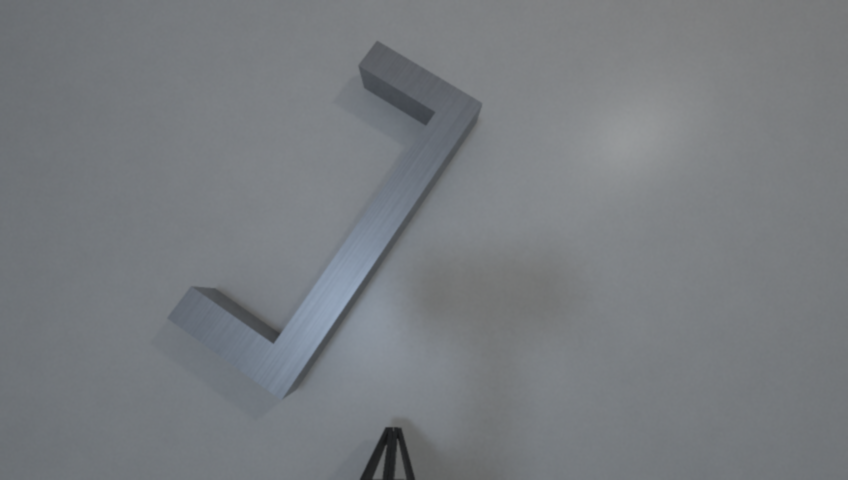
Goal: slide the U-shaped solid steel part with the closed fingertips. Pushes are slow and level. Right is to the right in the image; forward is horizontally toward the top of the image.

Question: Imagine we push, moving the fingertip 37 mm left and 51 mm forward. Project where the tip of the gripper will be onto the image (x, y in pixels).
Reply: (303, 298)

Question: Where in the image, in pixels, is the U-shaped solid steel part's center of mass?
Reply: (357, 222)

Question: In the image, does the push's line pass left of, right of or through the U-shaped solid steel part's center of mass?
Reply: Left of it

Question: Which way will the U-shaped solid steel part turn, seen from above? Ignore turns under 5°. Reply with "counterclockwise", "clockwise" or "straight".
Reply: clockwise
